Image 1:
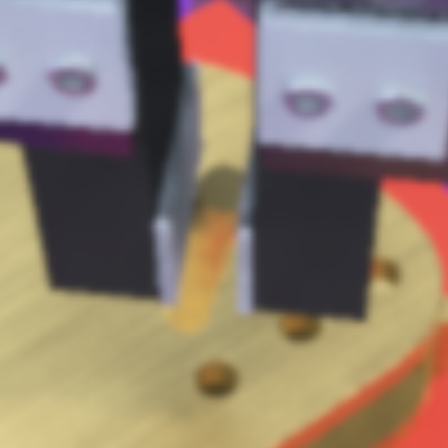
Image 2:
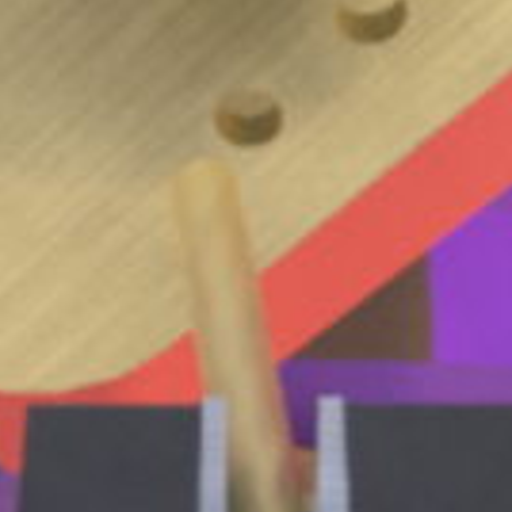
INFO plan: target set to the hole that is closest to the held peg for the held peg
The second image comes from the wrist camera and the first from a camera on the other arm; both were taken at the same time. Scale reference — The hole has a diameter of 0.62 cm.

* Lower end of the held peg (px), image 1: (187, 311)
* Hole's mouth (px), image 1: (216, 379)
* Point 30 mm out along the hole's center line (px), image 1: (215, 234)
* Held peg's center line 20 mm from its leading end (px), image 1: (205, 253)
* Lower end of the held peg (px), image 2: (200, 181)
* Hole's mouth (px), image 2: (248, 118)
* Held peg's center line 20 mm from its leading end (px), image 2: (241, 381)
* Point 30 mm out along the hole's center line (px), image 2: (249, 336)
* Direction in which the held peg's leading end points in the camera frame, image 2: [-0.17, -0.86, 0.49]
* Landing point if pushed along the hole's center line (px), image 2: (203, 101)
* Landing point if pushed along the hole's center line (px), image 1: (188, 365)

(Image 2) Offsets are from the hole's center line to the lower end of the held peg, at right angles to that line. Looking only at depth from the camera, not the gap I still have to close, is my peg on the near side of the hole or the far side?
It's on the near side.

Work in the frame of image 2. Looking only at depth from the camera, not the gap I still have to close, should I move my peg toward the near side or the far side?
Toward the far side.

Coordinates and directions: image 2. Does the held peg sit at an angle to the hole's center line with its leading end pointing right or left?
Left

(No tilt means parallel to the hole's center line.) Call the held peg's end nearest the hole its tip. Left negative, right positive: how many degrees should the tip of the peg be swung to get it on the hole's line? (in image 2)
10°

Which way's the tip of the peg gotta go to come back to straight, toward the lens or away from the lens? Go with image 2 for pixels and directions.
Away

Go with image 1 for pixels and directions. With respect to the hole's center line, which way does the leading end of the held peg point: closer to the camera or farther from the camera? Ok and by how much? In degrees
18 degrees farther

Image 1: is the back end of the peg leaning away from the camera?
no

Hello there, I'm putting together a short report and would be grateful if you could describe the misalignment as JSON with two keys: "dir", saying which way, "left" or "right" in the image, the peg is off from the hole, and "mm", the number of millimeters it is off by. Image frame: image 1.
{"dir": "left", "mm": 4}

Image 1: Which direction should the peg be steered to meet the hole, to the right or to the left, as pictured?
It should be steered to the right.
